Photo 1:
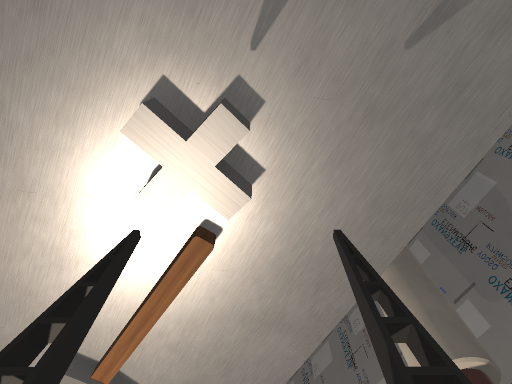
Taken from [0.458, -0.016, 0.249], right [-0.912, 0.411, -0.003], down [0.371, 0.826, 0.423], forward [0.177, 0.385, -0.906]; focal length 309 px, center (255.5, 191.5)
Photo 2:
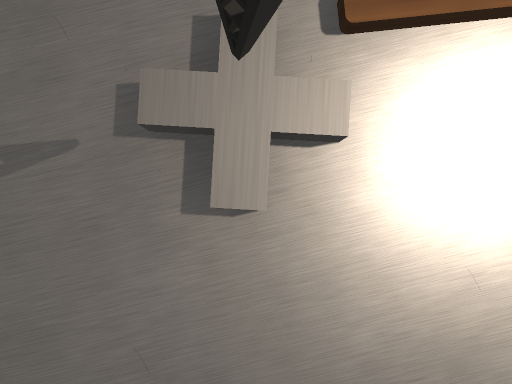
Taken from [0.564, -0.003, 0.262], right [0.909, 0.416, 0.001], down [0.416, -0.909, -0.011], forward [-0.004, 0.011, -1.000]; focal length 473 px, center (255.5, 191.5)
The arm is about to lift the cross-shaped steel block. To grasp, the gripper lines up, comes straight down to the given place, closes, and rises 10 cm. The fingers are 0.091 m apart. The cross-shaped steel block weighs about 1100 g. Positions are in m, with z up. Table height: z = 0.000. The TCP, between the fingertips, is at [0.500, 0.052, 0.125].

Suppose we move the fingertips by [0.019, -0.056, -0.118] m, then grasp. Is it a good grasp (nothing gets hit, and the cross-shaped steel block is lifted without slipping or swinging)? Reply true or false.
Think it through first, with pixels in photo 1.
Open fingertips: [130, 100] and [250, 99]
Their height above the table: 0.007 m
Way in: clear.
The fingers overlap it by 0.020 m from their tips.
They meet a corner or a slope.
That's too steep for friction to hold.
Answer: false

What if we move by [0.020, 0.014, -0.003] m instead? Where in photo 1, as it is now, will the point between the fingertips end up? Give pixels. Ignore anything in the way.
[213, 264]

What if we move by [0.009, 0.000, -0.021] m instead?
[223, 218]

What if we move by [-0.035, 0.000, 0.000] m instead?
[307, 206]

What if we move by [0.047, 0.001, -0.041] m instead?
[172, 225]
